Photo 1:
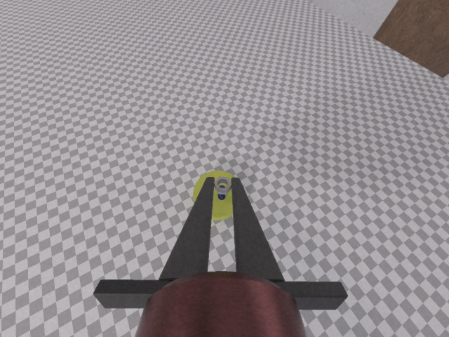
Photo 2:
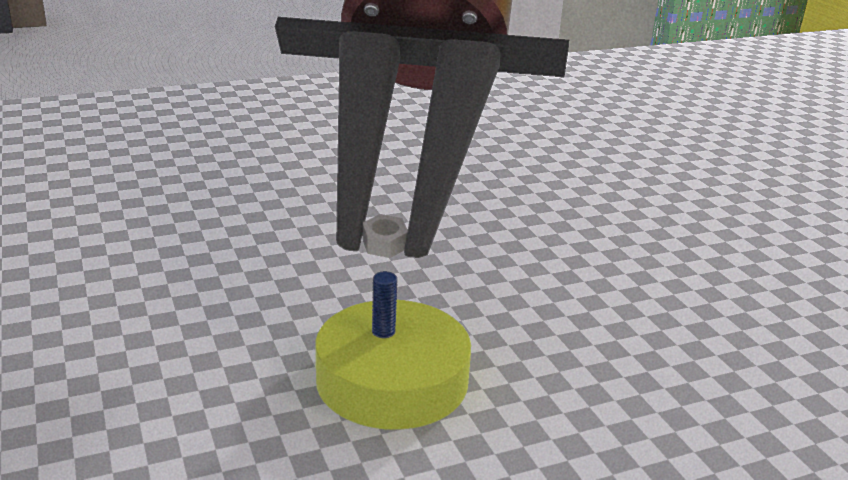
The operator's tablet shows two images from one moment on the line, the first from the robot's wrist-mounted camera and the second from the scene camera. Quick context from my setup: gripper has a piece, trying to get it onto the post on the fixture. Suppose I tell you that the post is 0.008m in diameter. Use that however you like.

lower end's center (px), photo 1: [222, 187]
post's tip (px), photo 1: [221, 188]
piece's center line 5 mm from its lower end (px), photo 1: [222, 184]
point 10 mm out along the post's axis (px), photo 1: [221, 184]
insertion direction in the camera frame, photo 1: [-0.02, 0.47, 0.88]
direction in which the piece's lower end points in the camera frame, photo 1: [0.00, 0.57, 0.82]
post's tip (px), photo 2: [385, 277]
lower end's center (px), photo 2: [384, 244]
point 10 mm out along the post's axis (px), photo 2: [386, 249]
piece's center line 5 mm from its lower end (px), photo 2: [385, 231]
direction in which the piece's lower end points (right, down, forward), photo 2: [-0.05, 0.81, 0.59]
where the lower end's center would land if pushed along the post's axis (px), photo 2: [384, 272]
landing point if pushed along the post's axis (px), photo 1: [222, 191]
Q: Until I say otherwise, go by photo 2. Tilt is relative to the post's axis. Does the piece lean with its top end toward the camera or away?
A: toward
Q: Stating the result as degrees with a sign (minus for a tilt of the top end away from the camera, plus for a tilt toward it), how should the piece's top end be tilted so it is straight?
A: -7°
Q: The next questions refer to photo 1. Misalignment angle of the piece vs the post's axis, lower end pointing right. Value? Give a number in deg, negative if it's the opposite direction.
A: 1
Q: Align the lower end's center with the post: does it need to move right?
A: no
